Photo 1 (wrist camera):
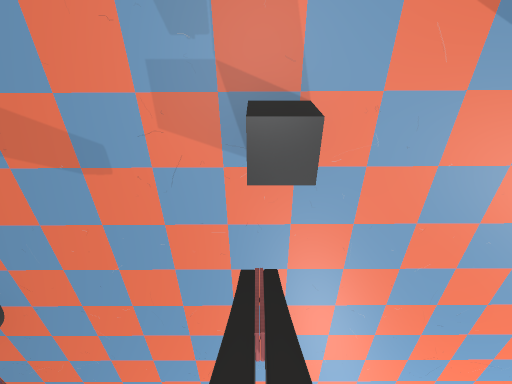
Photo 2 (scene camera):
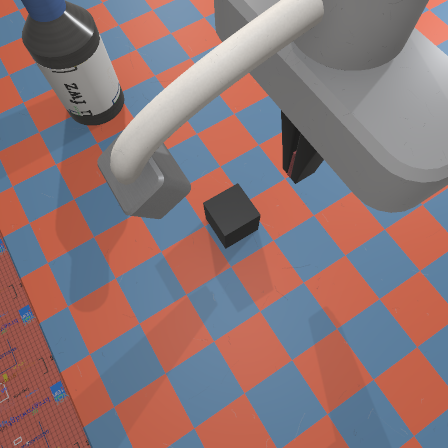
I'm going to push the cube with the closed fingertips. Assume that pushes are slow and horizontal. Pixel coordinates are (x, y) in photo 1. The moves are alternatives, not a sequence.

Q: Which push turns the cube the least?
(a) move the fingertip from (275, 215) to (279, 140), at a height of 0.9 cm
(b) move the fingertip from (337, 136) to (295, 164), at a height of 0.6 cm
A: (a)

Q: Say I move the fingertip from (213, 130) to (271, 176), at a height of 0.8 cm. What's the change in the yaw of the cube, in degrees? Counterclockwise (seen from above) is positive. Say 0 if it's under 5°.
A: 37

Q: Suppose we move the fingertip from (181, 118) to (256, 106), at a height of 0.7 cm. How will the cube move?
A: It slides, and turns clockwise by about 20° (seen from above).

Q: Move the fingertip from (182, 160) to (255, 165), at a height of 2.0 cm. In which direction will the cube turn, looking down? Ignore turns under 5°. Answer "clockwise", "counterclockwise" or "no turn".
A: counterclockwise

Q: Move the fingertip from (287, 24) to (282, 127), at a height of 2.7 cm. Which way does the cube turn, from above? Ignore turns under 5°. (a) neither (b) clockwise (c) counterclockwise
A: a

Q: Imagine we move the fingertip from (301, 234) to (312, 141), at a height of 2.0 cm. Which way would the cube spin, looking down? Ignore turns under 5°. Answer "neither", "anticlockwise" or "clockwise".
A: anticlockwise

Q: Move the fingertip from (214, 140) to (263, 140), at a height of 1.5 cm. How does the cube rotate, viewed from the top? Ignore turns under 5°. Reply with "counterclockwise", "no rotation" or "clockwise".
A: no rotation

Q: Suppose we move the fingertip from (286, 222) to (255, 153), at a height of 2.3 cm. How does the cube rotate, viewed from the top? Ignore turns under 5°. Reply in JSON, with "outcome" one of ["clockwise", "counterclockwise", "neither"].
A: {"outcome": "clockwise"}

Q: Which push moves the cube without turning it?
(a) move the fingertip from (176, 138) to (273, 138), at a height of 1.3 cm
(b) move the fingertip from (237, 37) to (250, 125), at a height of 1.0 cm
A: (a)
